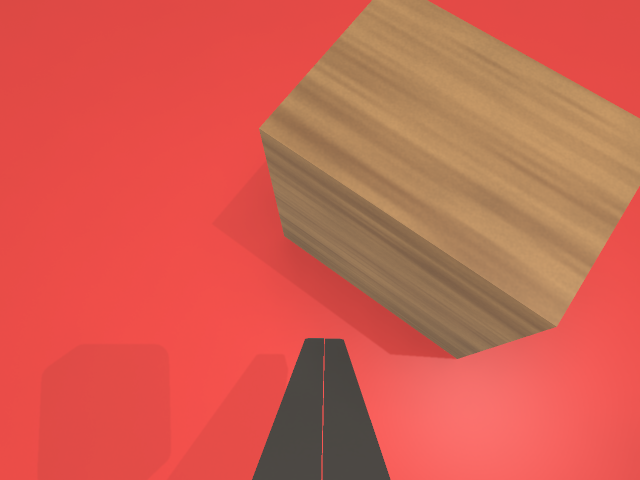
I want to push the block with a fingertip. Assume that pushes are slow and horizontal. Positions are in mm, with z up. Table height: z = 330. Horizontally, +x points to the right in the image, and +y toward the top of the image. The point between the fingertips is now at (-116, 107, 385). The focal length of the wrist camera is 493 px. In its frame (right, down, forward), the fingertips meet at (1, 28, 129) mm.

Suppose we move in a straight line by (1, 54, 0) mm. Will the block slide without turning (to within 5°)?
No.
